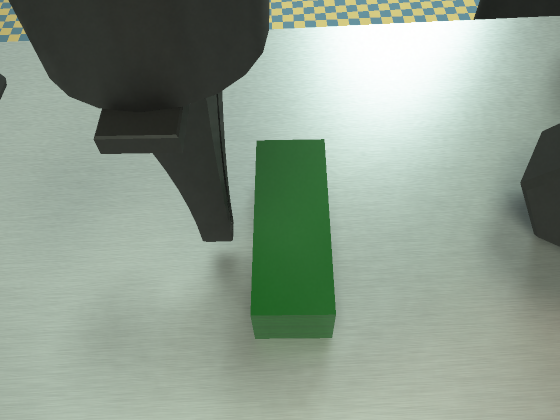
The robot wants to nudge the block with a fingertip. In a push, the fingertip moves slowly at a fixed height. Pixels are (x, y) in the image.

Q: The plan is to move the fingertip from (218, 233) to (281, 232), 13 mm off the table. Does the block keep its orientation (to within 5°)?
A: Yes.
